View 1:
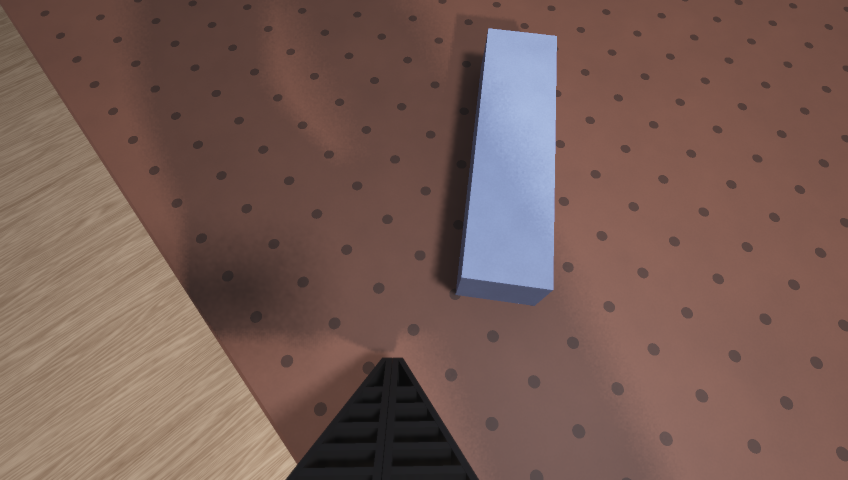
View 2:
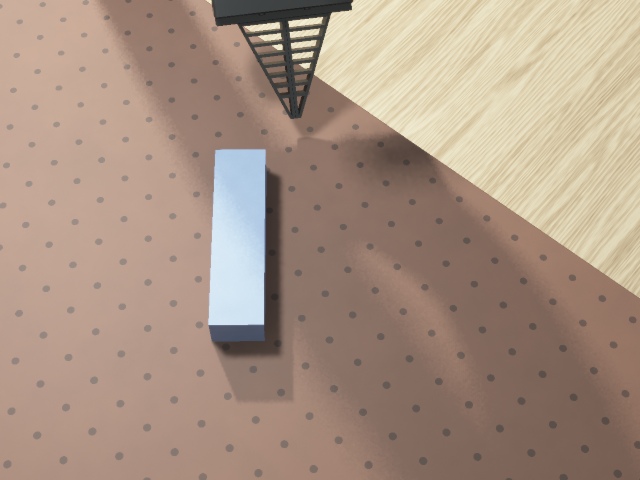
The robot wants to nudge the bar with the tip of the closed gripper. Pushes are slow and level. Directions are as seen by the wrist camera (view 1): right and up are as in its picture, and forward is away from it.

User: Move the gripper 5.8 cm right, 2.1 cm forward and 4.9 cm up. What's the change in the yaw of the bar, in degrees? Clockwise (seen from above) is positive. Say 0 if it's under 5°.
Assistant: -12

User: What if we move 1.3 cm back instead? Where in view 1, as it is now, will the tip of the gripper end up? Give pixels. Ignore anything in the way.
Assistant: (390, 384)

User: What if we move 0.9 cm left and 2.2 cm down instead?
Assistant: (371, 426)
